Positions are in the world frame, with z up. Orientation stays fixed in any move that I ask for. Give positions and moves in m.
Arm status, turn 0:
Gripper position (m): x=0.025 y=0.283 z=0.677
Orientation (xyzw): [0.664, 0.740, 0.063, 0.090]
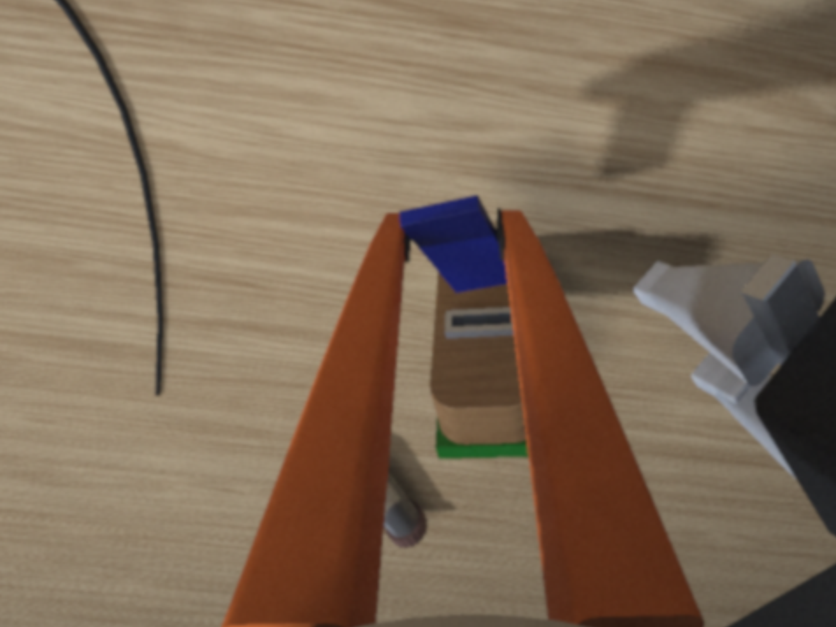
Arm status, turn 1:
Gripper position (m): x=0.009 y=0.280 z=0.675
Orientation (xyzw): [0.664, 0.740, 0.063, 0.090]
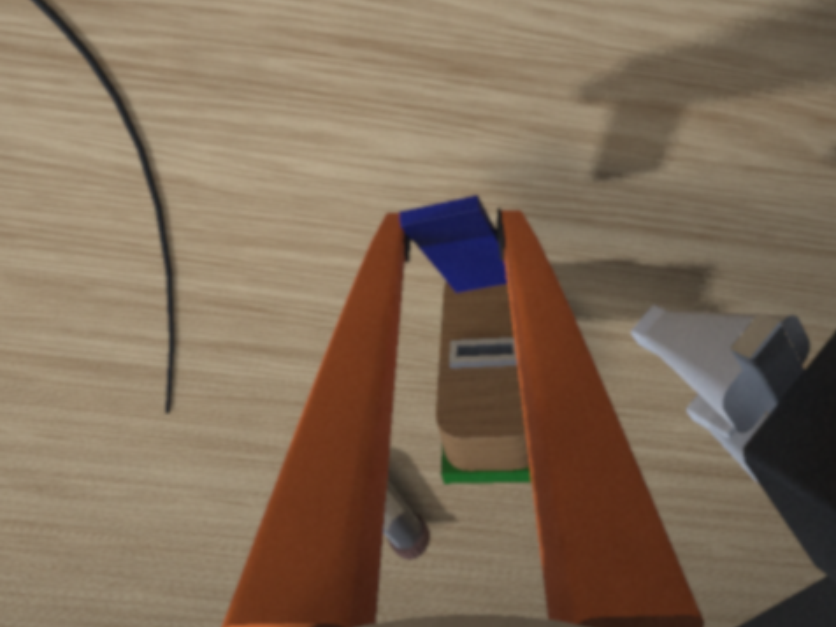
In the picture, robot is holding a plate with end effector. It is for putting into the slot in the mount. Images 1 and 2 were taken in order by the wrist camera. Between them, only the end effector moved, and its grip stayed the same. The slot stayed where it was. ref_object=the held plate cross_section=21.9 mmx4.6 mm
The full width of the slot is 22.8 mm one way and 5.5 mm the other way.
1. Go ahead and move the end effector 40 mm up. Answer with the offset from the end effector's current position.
x=0.000 y=0.000 z=0.040
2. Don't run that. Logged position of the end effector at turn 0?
x=0.025 y=0.283 z=0.677
